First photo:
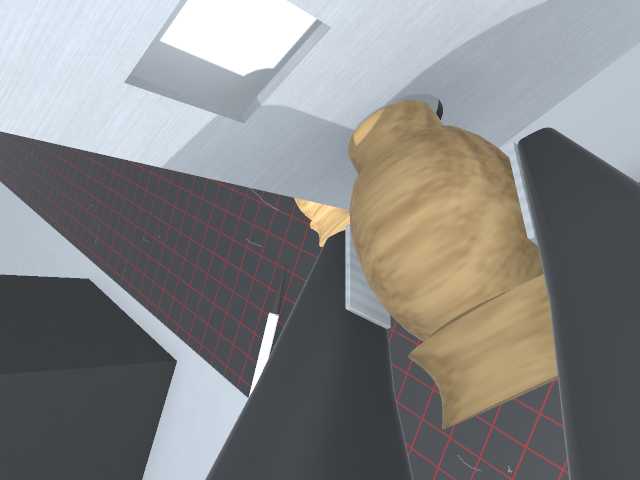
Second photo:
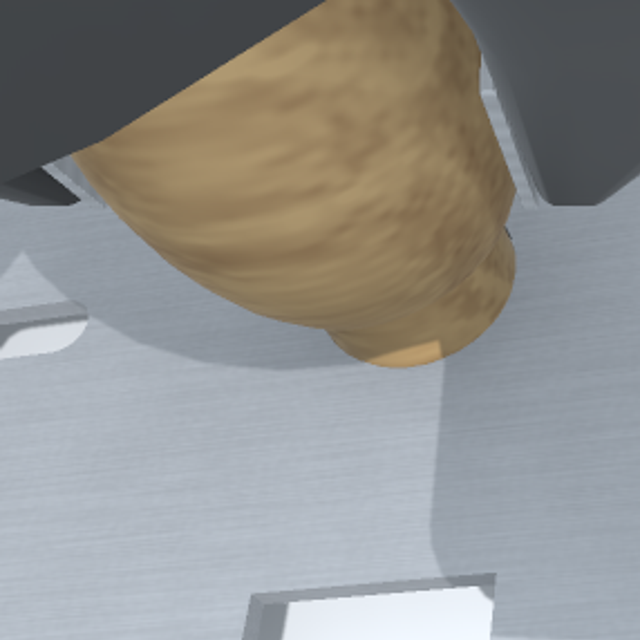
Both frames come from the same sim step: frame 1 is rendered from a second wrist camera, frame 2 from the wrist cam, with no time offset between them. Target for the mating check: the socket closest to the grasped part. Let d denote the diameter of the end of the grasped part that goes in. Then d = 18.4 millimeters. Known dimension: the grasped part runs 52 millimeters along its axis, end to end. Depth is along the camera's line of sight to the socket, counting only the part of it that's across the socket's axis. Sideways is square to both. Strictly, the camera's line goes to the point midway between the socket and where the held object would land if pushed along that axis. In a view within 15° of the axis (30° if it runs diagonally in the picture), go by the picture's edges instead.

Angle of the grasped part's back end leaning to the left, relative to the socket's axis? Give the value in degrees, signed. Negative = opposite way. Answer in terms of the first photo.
-1

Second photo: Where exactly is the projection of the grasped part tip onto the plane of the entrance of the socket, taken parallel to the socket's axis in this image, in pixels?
(425, 293)

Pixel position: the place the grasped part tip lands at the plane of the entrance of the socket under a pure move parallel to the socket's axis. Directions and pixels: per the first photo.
(389, 130)

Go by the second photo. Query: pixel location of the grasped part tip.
(423, 290)

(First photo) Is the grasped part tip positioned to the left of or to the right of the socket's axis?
left

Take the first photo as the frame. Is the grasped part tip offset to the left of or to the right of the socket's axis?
left

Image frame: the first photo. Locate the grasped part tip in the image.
(389, 132)

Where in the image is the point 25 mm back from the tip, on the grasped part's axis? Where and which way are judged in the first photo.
(450, 240)

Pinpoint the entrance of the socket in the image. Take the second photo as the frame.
(417, 279)

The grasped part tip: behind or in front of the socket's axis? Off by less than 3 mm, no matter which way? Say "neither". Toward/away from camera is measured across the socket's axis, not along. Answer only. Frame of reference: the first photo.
neither

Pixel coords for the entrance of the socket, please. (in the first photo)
(398, 129)

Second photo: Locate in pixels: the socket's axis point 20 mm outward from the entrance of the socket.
(312, 113)

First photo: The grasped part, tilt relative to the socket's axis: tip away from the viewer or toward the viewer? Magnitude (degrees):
1° toward
